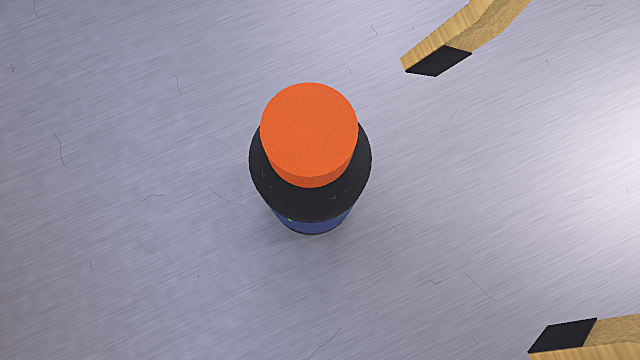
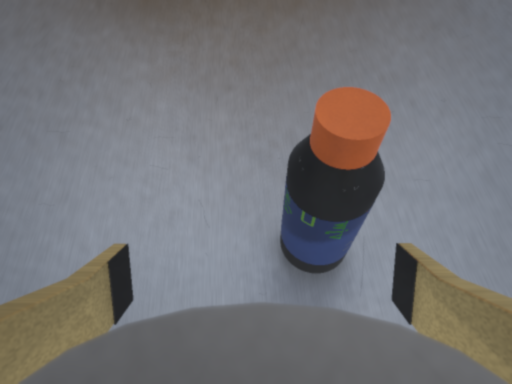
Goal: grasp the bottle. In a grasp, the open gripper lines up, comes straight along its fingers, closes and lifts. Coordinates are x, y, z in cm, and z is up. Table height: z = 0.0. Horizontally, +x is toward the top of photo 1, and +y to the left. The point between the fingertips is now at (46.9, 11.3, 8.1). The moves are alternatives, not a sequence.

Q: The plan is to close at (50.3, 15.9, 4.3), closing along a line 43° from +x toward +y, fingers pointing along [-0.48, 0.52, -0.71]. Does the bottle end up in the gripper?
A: No

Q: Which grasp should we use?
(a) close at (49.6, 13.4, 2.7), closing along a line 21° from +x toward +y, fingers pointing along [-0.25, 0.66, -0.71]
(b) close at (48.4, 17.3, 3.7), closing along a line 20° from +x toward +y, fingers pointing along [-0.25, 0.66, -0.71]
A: (b)

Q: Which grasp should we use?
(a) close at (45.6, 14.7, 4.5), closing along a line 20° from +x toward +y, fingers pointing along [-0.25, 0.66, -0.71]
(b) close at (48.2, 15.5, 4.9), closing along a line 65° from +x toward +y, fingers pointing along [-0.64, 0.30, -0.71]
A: (b)

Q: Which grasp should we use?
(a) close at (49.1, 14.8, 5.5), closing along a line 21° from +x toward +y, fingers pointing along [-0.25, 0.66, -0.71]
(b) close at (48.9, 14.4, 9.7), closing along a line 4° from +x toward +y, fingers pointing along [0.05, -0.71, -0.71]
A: (b)

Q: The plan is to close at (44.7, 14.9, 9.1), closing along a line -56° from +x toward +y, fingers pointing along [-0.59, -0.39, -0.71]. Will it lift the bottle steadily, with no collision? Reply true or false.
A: true

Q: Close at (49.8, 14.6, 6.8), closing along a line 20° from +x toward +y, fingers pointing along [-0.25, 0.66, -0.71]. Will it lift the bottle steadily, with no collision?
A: No

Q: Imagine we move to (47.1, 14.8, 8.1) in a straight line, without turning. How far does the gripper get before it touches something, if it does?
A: All the way

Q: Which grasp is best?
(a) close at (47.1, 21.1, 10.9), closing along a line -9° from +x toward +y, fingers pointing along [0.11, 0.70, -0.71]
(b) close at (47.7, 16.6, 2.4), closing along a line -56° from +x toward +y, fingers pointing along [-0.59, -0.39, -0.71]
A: (b)
